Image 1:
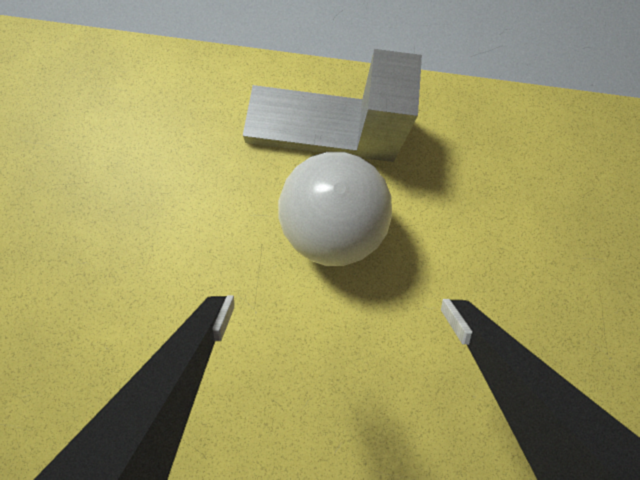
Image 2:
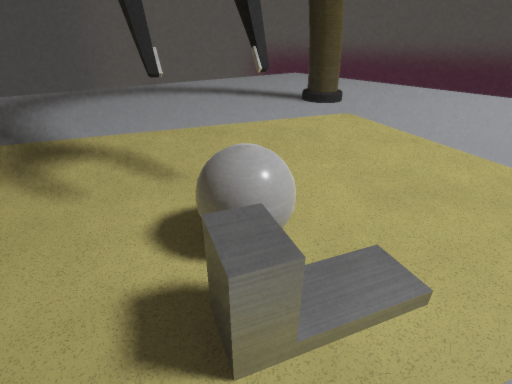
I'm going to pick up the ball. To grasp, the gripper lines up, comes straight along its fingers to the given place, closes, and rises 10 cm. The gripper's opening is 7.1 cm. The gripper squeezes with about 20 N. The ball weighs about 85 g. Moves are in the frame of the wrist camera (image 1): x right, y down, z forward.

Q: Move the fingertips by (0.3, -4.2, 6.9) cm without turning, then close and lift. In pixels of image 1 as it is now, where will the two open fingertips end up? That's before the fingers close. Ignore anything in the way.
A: (272, 200) and (401, 203)

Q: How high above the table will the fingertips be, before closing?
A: 4.3 cm

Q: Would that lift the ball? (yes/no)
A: yes
